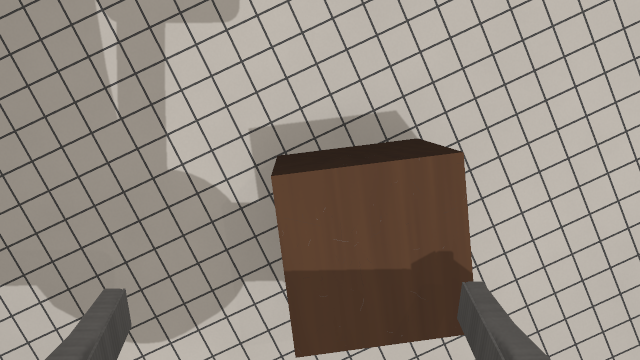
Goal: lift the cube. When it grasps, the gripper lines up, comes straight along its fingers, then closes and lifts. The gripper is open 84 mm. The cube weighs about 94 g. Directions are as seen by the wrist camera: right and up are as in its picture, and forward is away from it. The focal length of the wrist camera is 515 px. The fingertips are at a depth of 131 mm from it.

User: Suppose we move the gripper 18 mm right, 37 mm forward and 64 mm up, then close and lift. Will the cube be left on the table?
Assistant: Yes.

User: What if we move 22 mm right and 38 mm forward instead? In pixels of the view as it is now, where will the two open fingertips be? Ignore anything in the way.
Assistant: (240, 278) and (495, 273)

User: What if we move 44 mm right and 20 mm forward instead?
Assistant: (307, 290) and (590, 284)

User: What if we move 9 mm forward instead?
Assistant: (141, 299) and (450, 292)

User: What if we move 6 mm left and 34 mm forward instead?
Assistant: (148, 280) and (411, 275)

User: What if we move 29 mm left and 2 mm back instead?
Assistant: (7, 309) and (346, 301)

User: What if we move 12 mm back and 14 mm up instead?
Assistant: (109, 258) and (473, 252)
